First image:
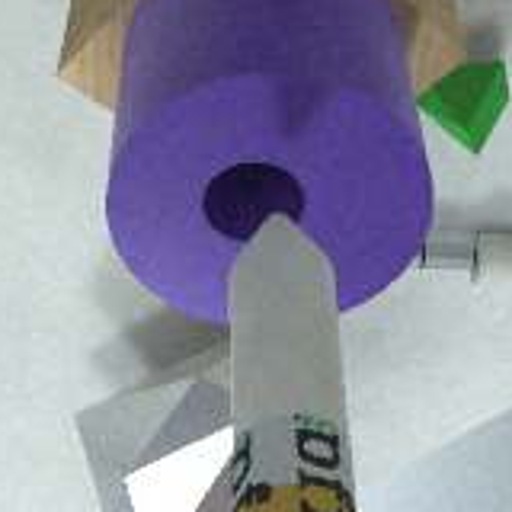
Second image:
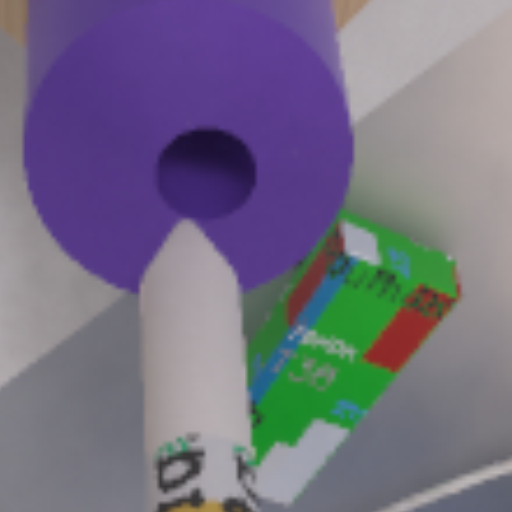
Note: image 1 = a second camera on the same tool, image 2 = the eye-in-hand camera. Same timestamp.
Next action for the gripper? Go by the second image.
Move the held test tube 3.3 mm to the right and 2.2 mm nearer to the camera. Then guide it straight in.
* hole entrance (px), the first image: [253, 203]
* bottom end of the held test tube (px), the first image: [278, 222]
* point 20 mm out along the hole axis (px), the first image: [256, 293]
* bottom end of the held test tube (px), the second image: [185, 230]
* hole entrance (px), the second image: [205, 175]
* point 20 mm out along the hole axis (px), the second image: [213, 276]
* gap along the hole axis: 8.0 mm
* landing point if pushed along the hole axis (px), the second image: [183, 191]
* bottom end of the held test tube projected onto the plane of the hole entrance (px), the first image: [276, 189]
